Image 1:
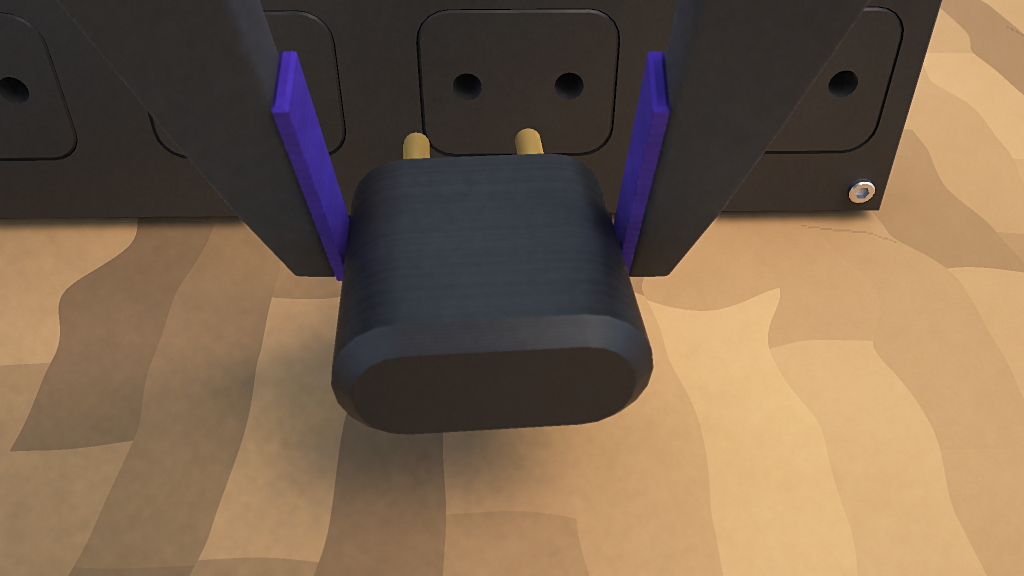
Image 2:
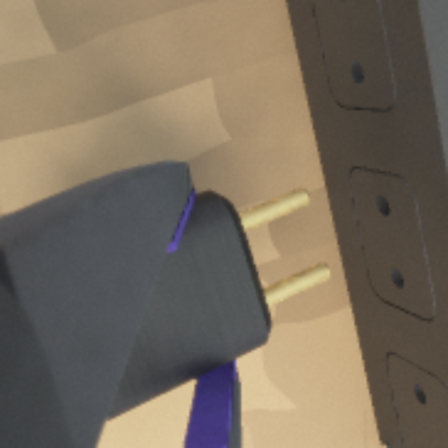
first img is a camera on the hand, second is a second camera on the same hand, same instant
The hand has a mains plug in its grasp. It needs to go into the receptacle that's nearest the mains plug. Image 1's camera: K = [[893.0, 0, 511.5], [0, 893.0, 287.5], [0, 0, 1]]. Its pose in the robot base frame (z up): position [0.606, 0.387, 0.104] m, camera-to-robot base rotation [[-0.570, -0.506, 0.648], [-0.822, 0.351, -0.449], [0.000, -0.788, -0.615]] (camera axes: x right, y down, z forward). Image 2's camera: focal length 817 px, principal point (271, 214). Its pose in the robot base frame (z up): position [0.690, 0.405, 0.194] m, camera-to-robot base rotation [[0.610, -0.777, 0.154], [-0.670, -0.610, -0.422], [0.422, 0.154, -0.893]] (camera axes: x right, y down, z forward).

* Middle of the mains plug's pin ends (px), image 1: (472, 140)
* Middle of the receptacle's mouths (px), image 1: (518, 86)
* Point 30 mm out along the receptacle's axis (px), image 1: (522, 168)
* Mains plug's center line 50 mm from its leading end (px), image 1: (489, 326)
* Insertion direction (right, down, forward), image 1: [-0.02, -0.62, 0.79]
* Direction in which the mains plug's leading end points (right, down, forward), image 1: [-0.08, -0.60, 0.79]
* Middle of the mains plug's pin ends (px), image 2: (316, 232)
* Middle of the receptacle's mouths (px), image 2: (390, 242)
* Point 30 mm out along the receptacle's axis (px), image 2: (281, 284)
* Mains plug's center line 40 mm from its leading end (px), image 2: (160, 302)
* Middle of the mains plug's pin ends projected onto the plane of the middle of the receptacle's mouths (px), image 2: (380, 209)
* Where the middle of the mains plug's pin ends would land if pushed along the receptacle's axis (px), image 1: (473, 94)
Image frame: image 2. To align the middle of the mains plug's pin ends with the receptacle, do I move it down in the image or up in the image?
Down
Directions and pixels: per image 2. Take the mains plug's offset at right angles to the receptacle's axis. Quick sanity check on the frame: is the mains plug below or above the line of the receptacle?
Above
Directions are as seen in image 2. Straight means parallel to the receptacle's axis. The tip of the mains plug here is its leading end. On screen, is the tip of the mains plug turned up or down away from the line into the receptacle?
up
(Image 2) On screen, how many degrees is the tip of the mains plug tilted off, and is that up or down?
3.5°, up
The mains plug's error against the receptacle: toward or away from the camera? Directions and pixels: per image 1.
Away
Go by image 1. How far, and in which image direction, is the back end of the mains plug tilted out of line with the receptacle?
3.5° to the right
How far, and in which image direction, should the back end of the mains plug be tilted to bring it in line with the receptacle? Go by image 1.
3.5° to the left
